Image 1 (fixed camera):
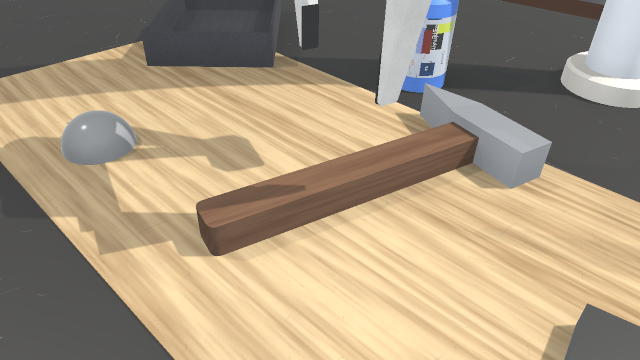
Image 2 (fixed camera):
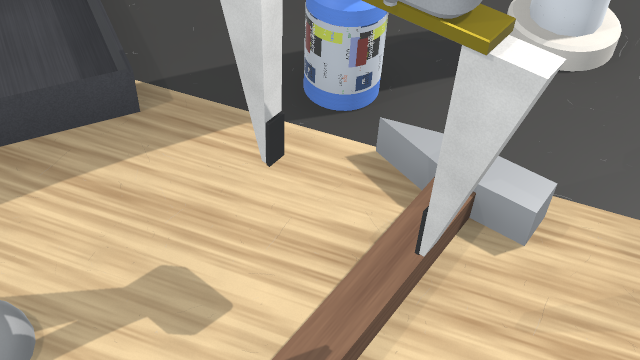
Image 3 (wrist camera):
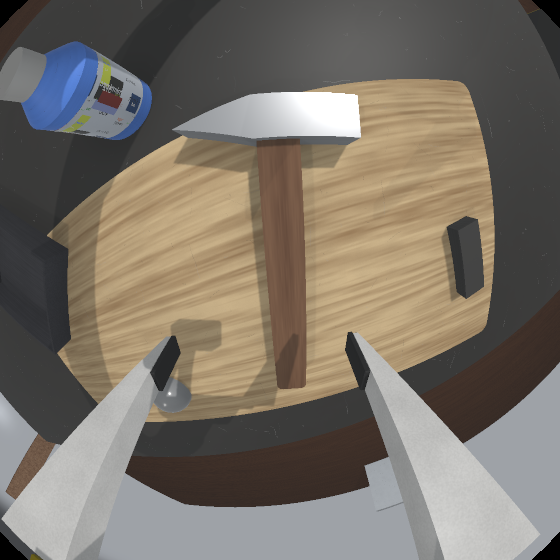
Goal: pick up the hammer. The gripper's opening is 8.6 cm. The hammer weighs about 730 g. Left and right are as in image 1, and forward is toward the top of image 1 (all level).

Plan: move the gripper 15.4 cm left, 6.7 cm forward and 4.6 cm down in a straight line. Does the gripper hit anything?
No.
